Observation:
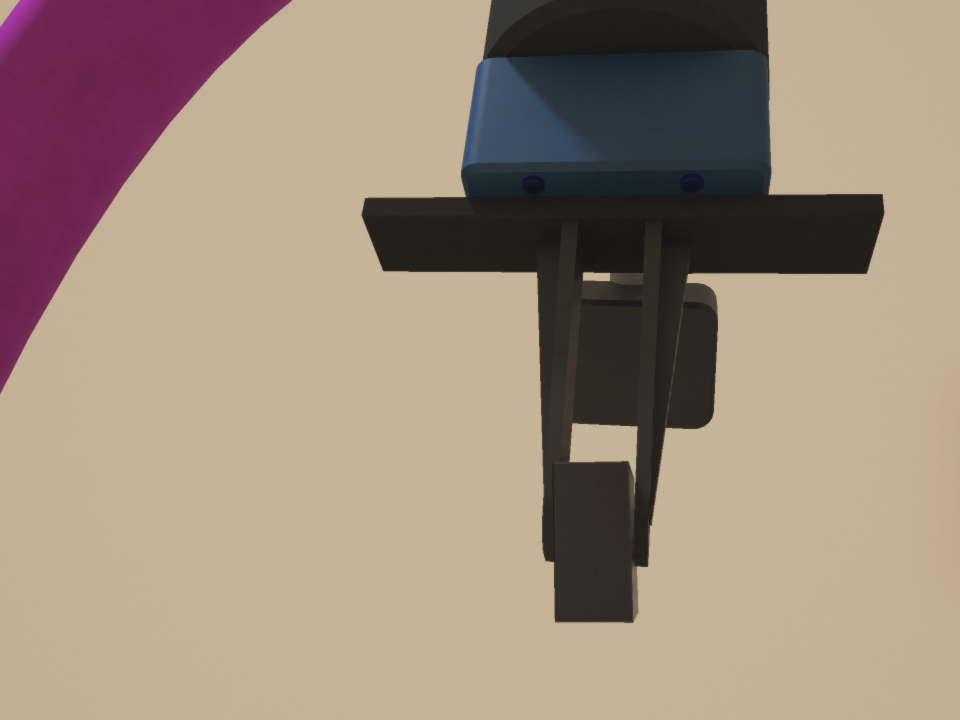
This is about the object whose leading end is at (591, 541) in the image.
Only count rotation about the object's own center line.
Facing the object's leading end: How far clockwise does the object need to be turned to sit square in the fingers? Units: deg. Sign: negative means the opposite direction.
3

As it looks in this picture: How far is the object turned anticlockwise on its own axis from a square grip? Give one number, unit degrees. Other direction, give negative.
3
